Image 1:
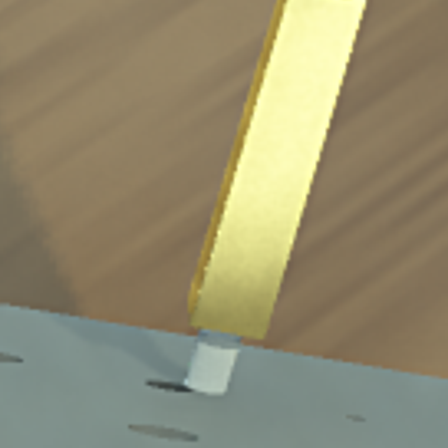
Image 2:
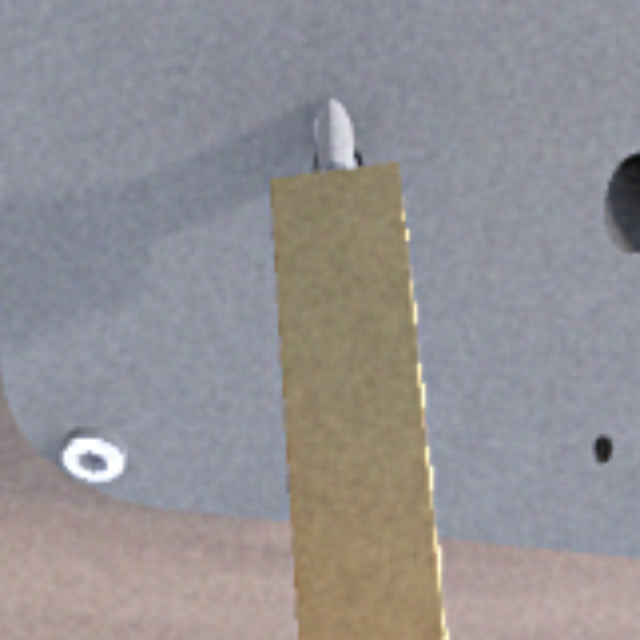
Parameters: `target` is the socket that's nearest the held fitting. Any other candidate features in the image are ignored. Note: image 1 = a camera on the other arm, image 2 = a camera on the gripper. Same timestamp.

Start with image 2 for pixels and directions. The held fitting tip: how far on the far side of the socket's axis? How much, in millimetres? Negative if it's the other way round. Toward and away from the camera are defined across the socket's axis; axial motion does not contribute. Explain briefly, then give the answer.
Image 2: tip at [334, 132], socket at [338, 179]
Image 1: tip at [204, 388], socket at [170, 386]
Let g be the gap along the axis, d the offset away from image 2's camera, and s the offset to the right in image 2
s ≈ -0.7 mm
In image 2 it looks -2.4 mm out along the axis: 0.67 g + 0.74 d = -2.4
In image 1 it looks 0.4 mm out along the axis: 0.96 g + 0.04 d - 0.29 s = 0.4
Solving: g = 0.4 mm, d = -3.6 mm
So: -3.6

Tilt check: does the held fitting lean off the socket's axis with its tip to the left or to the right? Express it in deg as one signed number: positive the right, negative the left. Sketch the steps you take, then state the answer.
Tip at [334, 132]
30 mm back along its center line: [367, 538]
If it were straight, that would be at [242, 567]
The difference has a component of 114.9 px to the right
At about 22.28 px/mm, that's 114.9 / 22.28 = 5.2 mm
Its back end leans asin(5.2 / 30) = 10° that way, so its tip points to the left
So: -10

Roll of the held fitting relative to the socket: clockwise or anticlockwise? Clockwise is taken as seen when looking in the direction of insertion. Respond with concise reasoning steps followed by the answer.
Across its tip, its midline runs from [316, 135] to [352, 130]
Matched to the socket, that would run from [316, 133] to [352, 132]
So it's rolled about 7° anticlockwise
So: Anticlockwise

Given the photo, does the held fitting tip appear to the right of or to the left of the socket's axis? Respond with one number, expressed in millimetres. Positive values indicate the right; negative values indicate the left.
-0.7

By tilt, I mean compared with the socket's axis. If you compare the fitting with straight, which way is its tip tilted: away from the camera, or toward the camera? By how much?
Away from the camera, 6 degrees

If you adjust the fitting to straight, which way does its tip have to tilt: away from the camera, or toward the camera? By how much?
Toward the camera, 6 degrees
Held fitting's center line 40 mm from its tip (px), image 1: [312, 28]
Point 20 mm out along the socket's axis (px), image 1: [206, 202]
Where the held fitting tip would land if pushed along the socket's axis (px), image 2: [335, 128]
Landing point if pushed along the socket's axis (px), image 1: [203, 391]
